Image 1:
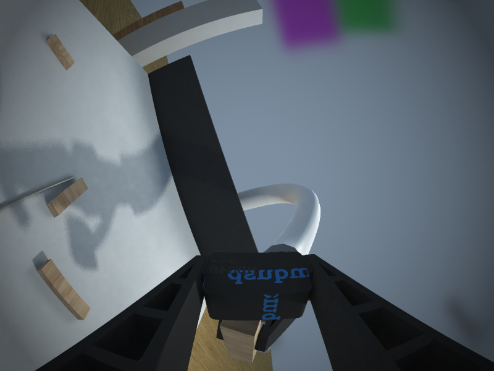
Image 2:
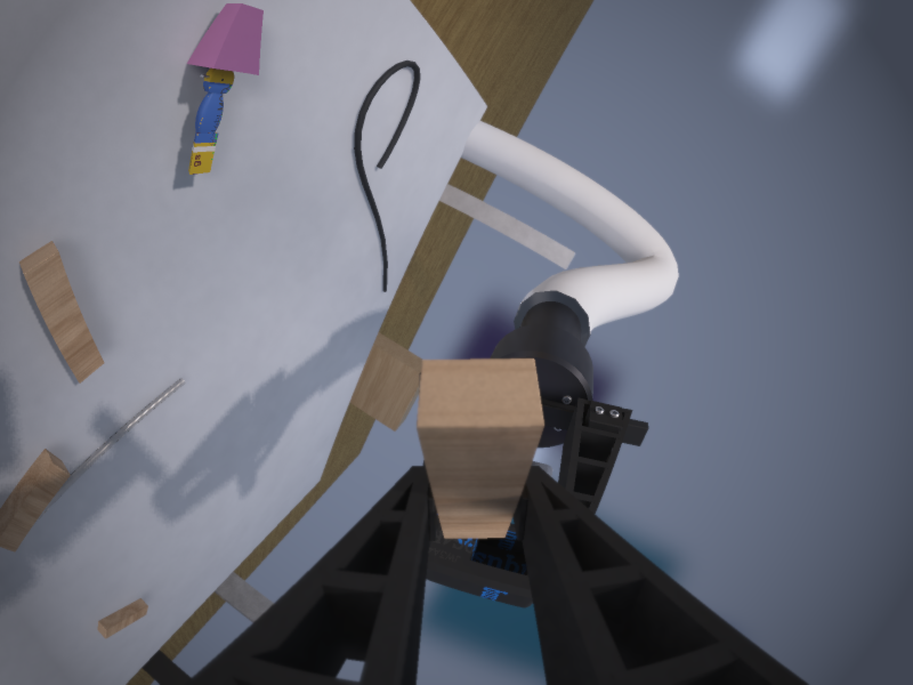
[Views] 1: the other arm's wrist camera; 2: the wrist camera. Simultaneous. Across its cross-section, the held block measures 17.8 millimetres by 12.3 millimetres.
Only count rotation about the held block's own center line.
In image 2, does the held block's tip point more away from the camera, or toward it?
away
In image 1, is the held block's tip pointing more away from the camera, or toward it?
toward
